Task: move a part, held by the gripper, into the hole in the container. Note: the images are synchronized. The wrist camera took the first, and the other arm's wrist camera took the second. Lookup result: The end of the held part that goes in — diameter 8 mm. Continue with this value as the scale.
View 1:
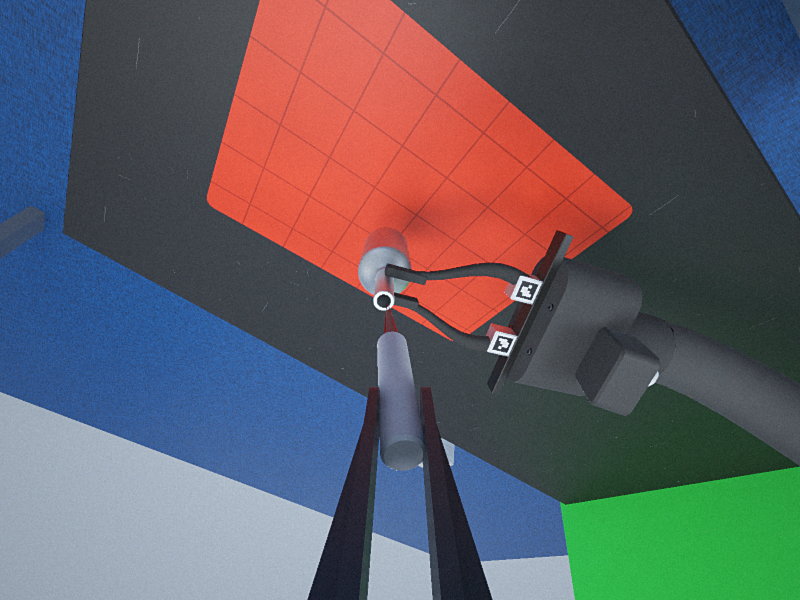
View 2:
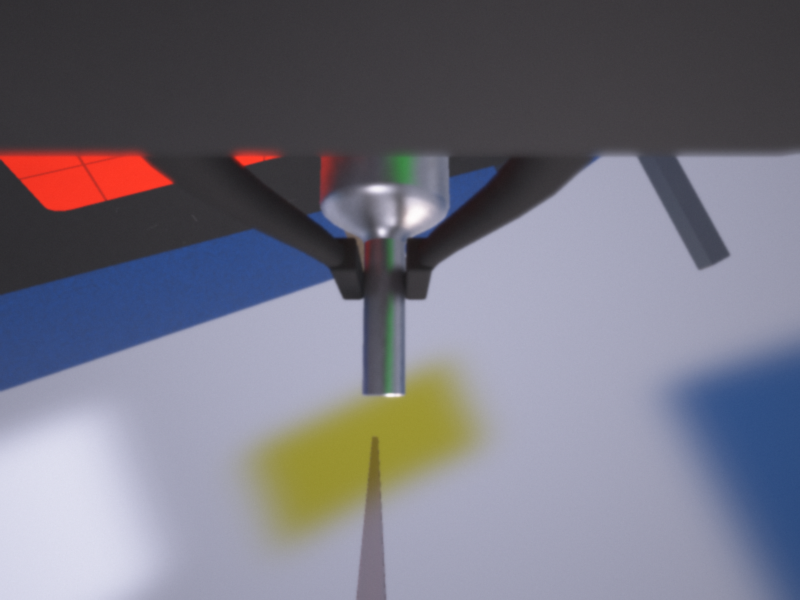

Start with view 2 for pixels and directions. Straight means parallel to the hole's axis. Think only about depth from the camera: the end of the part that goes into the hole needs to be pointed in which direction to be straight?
Toward the camera
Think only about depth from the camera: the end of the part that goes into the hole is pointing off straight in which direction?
Away from the camera
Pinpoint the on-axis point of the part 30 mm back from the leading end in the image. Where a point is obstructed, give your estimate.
[372, 558]
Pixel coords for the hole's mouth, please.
[383, 395]
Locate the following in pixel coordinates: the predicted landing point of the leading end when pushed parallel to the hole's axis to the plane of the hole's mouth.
[375, 395]
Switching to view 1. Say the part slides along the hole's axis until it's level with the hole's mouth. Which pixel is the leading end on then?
[388, 298]
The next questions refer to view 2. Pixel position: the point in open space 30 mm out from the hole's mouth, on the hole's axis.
[383, 509]
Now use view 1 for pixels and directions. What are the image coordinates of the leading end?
[387, 305]
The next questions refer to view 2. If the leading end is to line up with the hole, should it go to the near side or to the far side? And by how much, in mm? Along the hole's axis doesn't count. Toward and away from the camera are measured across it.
Far side, 1.8 mm
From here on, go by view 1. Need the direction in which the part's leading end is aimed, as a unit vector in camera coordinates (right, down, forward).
[-0.07, -0.37, 0.93]
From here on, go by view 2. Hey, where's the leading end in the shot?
[375, 436]
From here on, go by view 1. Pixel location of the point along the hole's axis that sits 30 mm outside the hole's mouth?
[382, 323]
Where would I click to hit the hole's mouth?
[383, 301]
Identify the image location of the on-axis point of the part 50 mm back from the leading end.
[392, 352]
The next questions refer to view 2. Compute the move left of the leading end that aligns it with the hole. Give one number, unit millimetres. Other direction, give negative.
-2.3
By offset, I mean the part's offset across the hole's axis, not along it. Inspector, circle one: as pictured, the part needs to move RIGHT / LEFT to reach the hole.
Right
